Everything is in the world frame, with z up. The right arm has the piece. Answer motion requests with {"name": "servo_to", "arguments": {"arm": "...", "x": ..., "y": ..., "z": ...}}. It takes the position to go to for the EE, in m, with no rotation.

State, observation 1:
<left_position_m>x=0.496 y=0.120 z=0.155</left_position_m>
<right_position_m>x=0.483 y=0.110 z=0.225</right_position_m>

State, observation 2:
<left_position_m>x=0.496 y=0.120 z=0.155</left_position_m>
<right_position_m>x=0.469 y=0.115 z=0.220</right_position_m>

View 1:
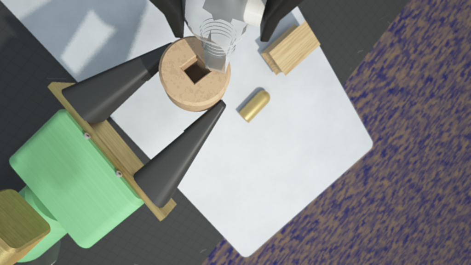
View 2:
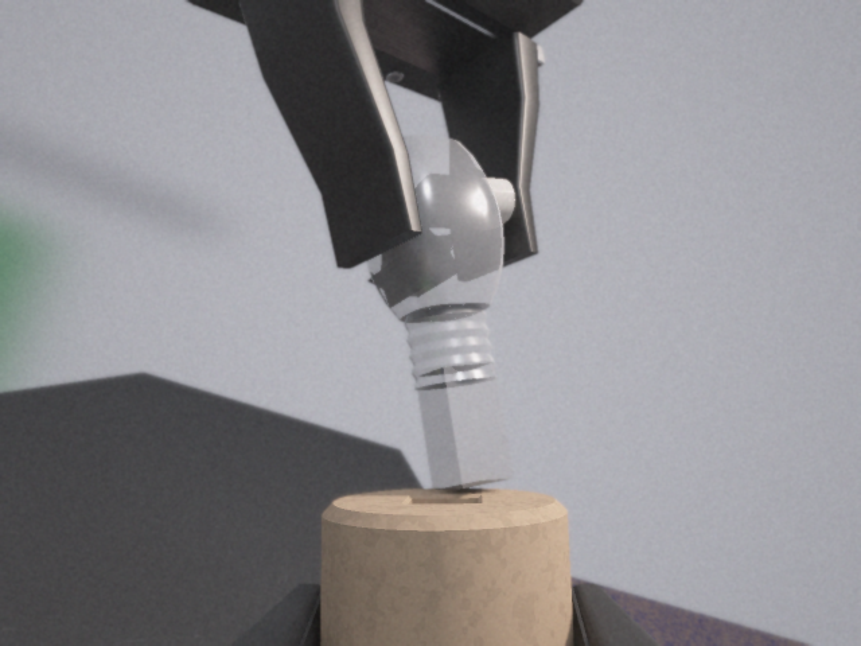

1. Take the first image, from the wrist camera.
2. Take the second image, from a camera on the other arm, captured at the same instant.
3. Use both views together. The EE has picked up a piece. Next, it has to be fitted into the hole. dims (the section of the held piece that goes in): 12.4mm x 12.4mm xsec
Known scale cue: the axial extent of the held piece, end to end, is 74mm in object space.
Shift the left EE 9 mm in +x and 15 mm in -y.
{"name": "servo_to", "arguments": {"arm": "left", "x": 0.505, "y": 0.105, "z": 0.155}}

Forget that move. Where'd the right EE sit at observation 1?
x=0.483 y=0.110 z=0.225
